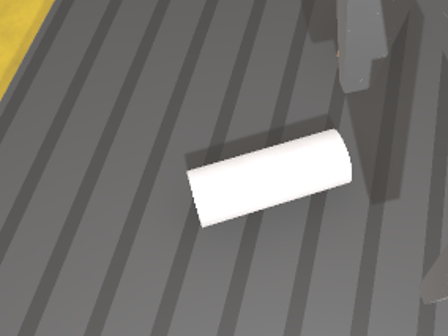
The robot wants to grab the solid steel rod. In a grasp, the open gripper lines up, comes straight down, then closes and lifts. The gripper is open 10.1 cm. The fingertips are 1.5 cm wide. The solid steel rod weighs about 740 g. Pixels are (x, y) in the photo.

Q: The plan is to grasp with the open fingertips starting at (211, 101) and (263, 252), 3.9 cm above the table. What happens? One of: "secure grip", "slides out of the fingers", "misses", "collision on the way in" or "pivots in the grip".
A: misses
